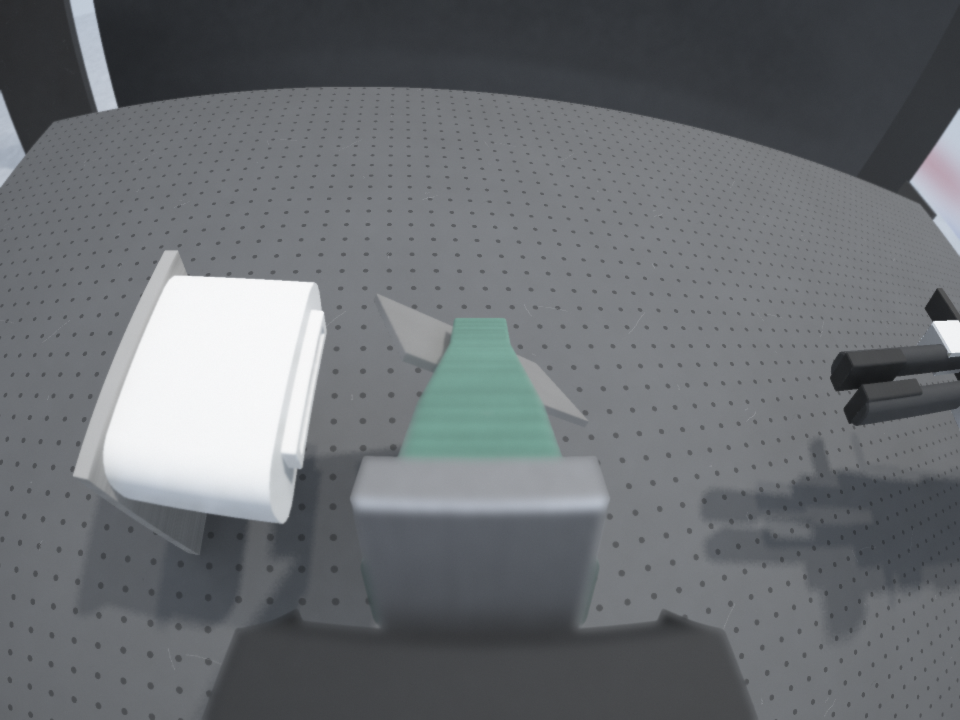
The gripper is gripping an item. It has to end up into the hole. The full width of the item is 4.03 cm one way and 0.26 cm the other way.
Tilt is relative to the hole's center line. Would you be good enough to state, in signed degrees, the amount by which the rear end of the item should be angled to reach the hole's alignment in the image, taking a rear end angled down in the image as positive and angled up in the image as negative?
-14.5°

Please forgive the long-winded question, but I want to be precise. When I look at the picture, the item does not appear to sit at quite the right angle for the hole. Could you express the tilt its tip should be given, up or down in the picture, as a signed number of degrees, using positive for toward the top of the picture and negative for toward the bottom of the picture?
-14.5°

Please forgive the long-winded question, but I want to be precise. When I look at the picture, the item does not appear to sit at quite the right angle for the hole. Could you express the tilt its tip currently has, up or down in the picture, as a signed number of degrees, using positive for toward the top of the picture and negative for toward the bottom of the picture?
+14.5°

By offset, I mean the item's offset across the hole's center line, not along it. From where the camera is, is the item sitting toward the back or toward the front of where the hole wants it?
front

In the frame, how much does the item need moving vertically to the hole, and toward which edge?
20 mm, toward the bottom edge

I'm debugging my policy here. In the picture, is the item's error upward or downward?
Upward

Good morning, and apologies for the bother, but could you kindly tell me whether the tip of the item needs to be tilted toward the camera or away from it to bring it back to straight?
Away

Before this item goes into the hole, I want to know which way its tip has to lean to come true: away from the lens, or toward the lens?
Away from the lens

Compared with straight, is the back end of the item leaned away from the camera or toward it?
Away from the camera
